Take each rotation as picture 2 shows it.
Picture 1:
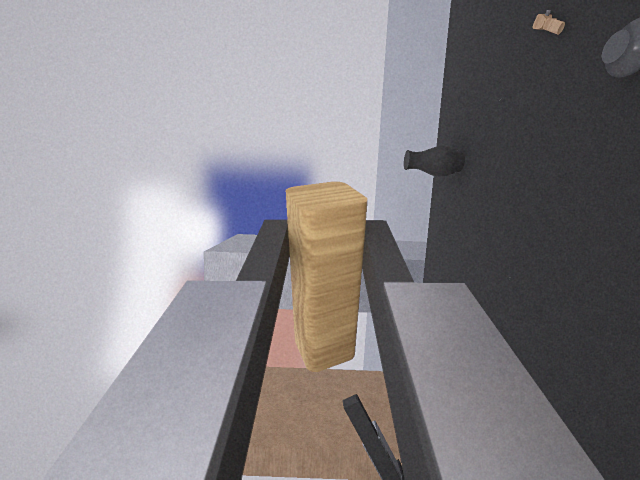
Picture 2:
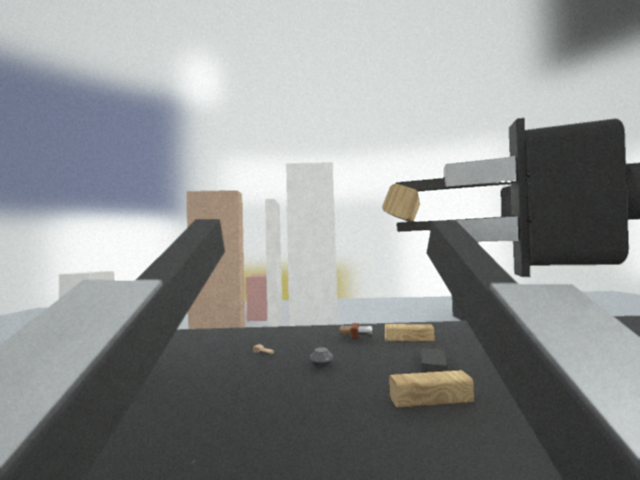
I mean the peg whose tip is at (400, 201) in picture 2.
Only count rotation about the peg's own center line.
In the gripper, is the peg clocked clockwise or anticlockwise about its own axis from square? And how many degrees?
Clockwise, 23°
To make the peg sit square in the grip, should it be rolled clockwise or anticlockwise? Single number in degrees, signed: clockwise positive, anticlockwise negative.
-23
